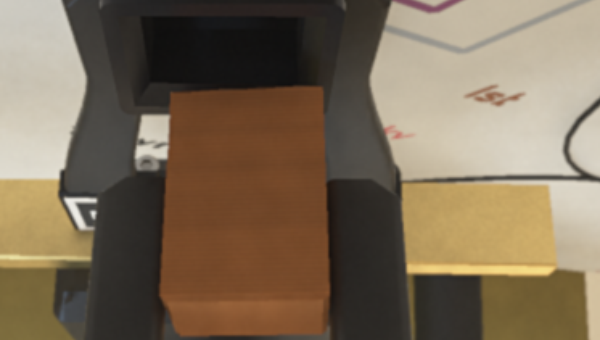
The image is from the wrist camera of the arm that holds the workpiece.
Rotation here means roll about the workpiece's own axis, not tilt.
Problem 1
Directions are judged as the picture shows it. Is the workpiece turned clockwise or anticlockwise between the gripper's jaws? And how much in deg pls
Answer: anticlockwise, 4.7°
